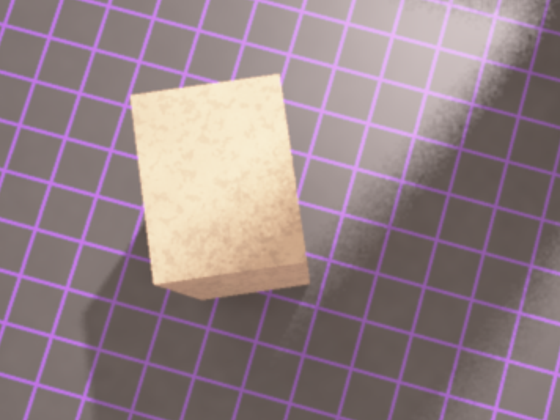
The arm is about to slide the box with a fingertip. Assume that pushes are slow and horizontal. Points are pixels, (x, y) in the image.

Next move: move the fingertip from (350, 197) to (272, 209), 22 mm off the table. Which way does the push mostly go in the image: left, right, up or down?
left

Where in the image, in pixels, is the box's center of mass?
(234, 204)

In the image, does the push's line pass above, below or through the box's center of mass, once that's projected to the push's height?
Through it

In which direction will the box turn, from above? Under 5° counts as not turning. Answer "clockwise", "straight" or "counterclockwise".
straight
